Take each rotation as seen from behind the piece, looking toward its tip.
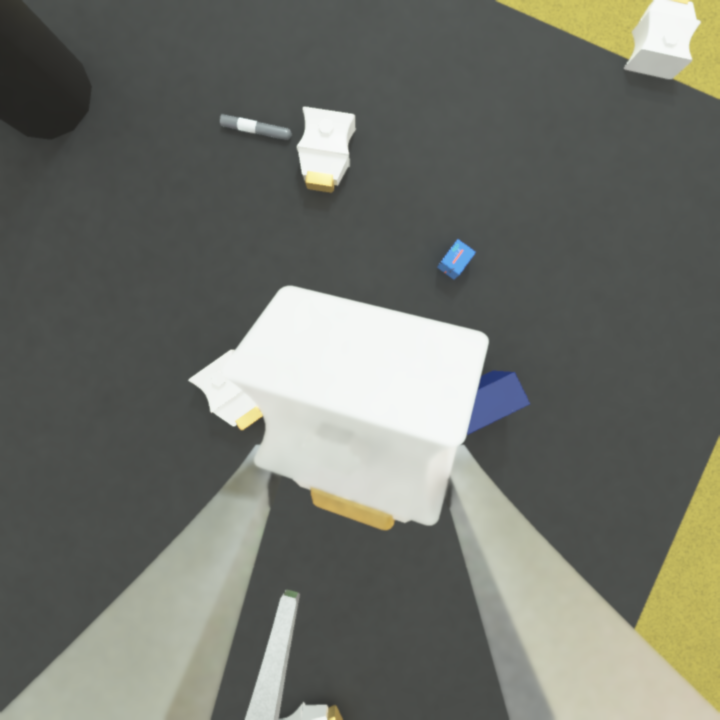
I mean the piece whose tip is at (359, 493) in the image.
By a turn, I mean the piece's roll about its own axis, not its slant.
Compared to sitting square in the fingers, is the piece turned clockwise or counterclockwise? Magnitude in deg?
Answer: Clockwise, 20 degrees
